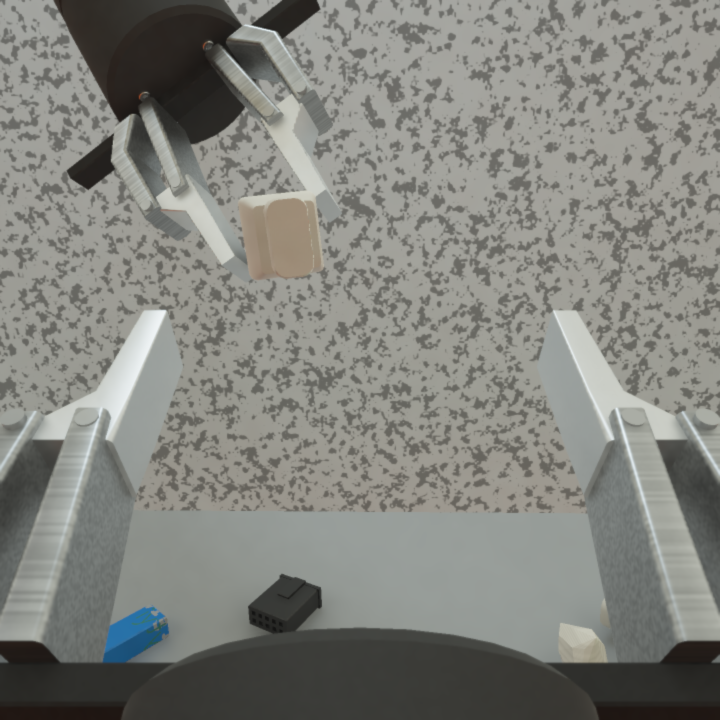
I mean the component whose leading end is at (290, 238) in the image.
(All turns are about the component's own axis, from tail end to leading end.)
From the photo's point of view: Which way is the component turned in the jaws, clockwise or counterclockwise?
Clockwise

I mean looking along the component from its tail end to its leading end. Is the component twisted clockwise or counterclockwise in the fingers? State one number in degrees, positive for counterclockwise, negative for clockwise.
29

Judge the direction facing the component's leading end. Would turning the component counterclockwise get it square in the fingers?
Yes

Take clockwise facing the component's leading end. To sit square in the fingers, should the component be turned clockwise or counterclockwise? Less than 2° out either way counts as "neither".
Counterclockwise
